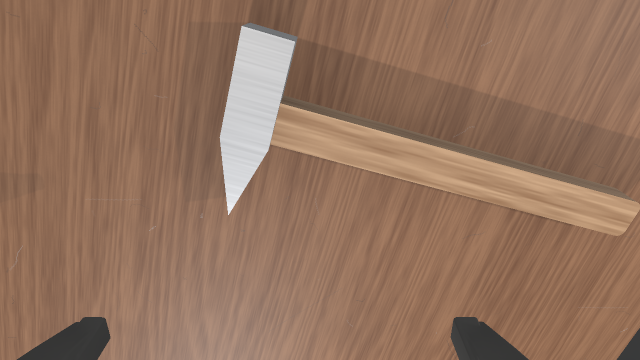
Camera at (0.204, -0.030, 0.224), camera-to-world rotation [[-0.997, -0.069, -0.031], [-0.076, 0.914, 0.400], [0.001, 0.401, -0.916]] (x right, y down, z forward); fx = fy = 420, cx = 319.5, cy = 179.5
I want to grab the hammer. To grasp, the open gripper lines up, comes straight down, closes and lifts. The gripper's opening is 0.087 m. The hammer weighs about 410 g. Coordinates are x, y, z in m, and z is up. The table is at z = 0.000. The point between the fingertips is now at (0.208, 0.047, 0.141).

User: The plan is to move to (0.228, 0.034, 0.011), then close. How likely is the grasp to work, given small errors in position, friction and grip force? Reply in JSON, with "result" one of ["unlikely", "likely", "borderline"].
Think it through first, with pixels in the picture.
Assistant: Open fingertips: (180, 125) and (347, 125)
Their height above the table: 0.011 m
Way in: a finger hits the hammer at (349, 135).
Answer: {"result": "unlikely"}

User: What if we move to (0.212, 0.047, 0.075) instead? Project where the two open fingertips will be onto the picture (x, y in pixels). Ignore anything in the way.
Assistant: (174, 207) and (393, 207)

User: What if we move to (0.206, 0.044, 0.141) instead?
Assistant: (117, 318) and (463, 318)

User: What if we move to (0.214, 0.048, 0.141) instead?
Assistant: (87, 328) and (429, 327)
